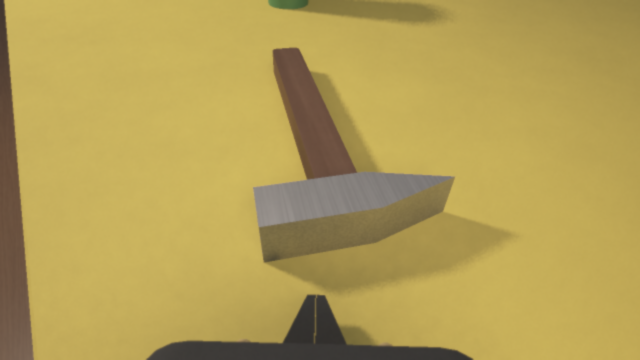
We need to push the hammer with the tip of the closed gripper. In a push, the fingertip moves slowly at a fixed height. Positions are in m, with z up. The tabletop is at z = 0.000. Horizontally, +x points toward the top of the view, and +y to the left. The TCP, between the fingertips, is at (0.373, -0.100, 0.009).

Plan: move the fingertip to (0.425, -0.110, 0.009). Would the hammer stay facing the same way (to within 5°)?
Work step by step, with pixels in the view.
The push goes from (315, 300) to (337, 206).
In the view, it goes mostly up.
The center of mass is at (334, 198).
The push's line passes through the center of mass.
Pushing up, through the center of mass, slides it with almost no turn.
Answer: Yes.
